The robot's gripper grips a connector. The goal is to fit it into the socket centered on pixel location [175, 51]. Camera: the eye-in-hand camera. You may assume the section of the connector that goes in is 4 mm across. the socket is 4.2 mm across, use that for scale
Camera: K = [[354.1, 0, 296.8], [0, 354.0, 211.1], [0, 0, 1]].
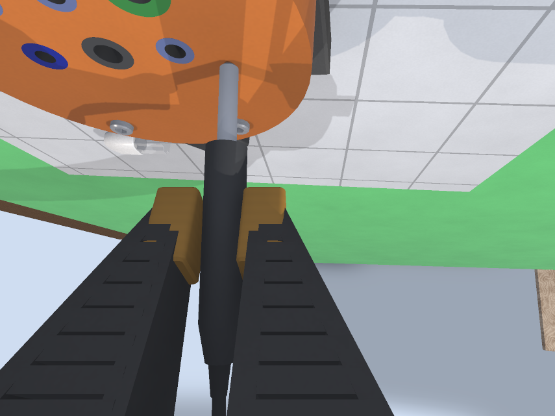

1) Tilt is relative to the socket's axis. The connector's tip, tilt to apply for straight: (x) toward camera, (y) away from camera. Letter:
y

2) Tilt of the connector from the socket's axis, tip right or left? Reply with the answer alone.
left

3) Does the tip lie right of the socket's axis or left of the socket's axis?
right

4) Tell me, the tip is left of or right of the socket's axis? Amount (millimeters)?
right, 11 mm
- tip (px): (229, 66)
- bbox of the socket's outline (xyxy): [164, 44, 185, 58]
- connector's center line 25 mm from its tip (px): (225, 180)
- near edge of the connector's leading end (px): (230, 62)
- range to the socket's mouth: 8.4 cm
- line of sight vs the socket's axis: 55°

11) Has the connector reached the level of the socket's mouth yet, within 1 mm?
yes
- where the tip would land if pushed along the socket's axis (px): (229, 64)
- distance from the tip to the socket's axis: 11 mm
